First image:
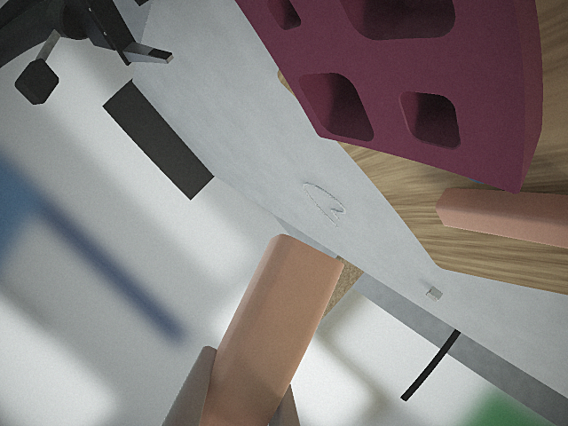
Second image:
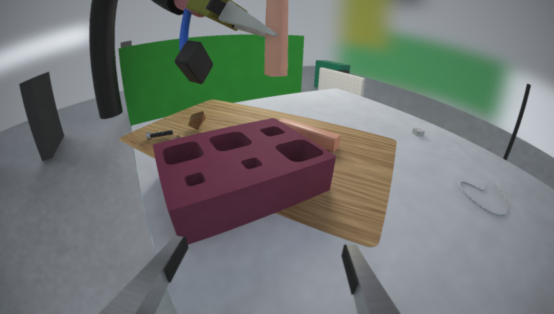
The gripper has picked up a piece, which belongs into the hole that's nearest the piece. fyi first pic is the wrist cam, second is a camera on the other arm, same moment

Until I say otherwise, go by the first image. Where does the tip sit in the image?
(305, 251)

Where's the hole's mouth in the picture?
(429, 120)

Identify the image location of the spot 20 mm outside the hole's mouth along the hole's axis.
(407, 147)

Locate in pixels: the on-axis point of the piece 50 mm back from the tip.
(245, 378)

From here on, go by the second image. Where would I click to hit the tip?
(276, 74)

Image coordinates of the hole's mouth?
(272, 131)

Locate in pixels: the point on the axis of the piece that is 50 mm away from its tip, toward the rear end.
(276, 37)

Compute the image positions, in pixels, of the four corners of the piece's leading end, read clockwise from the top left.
(262, 73), (281, 72), (288, 75), (271, 76)

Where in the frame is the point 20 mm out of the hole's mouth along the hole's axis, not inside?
(272, 117)

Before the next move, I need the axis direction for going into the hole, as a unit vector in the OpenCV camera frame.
[-0.03, 0.87, 0.50]

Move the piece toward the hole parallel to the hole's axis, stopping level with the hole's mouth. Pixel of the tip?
(274, 132)

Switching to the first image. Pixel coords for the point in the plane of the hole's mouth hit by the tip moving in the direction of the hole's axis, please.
(421, 120)

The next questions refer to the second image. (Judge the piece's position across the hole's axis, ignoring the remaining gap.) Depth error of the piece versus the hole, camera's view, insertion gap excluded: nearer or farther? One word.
nearer

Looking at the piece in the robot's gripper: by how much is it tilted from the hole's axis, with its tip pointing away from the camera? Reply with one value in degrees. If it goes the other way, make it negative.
-18.8

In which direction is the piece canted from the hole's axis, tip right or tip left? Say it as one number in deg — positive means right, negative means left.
0.4

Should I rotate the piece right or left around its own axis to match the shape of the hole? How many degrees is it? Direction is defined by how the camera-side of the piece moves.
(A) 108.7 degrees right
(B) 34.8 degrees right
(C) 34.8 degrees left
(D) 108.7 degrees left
C

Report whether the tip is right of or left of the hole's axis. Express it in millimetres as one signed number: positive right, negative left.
3.0
